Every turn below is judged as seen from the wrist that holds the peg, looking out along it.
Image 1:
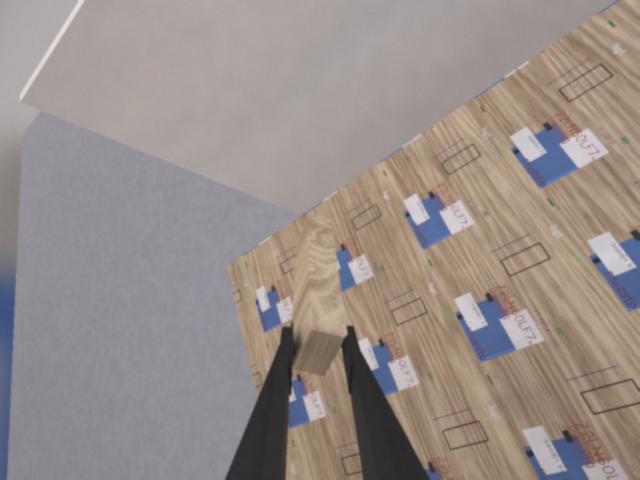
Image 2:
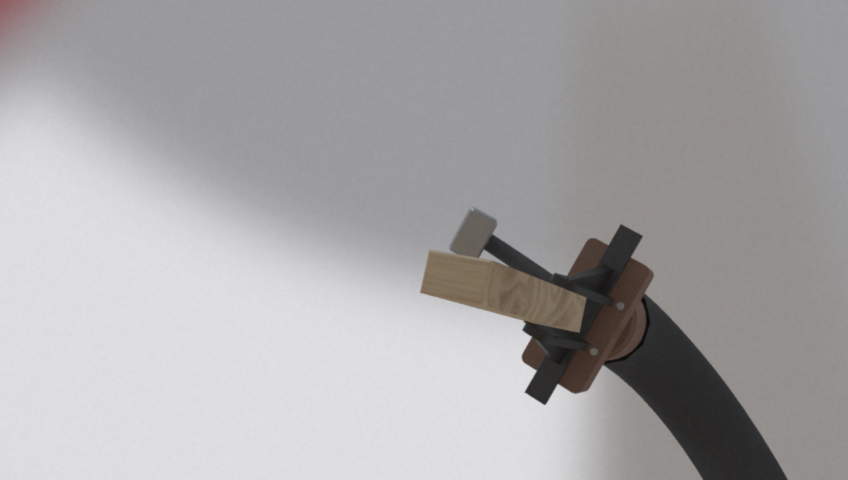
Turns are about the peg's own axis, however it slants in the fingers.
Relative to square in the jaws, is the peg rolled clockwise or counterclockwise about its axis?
Clockwise
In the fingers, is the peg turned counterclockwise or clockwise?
Clockwise
